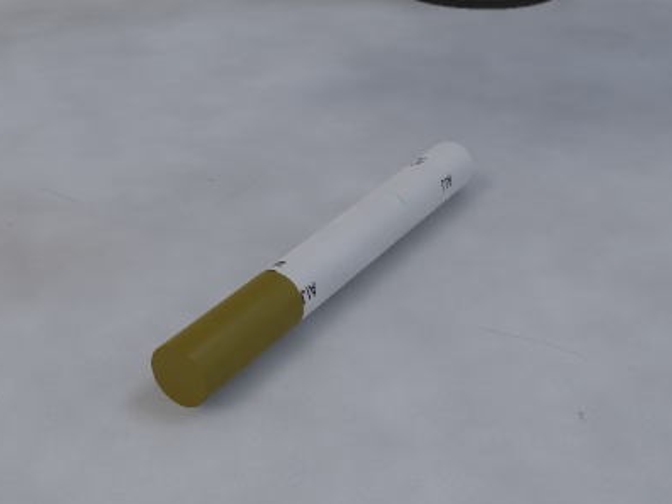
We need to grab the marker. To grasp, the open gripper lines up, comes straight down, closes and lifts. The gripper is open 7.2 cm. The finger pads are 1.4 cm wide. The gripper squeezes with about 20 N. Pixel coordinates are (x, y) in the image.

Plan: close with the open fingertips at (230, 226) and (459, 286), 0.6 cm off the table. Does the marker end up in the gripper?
Yes.
